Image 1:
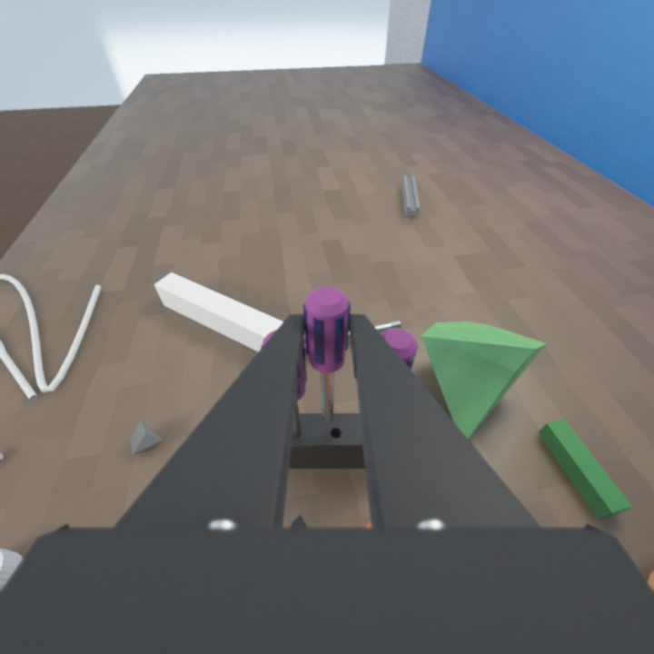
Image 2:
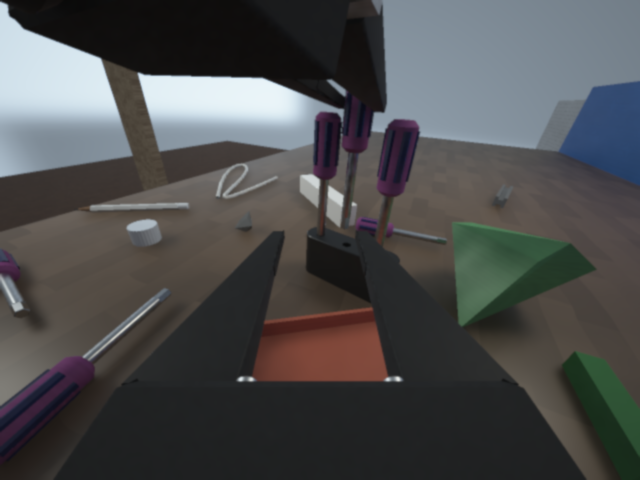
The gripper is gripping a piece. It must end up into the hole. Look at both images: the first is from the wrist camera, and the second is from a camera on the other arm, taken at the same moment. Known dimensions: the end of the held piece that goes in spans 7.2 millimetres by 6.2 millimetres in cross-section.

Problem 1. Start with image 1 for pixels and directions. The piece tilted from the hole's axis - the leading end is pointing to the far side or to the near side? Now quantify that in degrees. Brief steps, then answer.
Leading end at [327, 419]
50 mm back along its center line: [327, 370]
If it were straight, that would be at [327, 371]
The difference has a component of 0.9 px to the far side
At about 1.66 px/mm, that's 0.9 / 1.66 = 0.5 mm
Its rear end leans asin(0.5 / 50) = 1° that way, so its leading end points to the near side
So: 1 deg to the near side
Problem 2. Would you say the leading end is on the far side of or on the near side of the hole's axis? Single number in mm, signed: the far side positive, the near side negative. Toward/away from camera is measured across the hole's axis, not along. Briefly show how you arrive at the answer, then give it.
Image 1: leading end at [327, 419], hole at [335, 432]
Image 2: leading end at [344, 227], hole at [346, 244]
Let g be the gap along the axis, d the offset away from image 1's camera, and s the offset to the right in image 1
s ≈ -5.4 mm
In image 1 it looks 7.7 mm out along the axis: 0.42 g + 0.91 d + 0.03 s = 7.7
In image 2 it looks 13.2 mm out along the axis: 0.86 g + 0.46 d - 0.24 s = 13.2
Solving: g = 12.2 mm, d = 3.0 mm
So: 3.0
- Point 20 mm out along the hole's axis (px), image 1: [336, 417]
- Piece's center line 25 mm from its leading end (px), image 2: [348, 197]
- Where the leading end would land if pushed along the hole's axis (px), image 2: [342, 241]
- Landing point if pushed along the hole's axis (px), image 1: [327, 428]
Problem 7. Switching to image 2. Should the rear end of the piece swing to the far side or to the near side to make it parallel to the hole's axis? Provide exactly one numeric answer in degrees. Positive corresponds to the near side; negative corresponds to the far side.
1
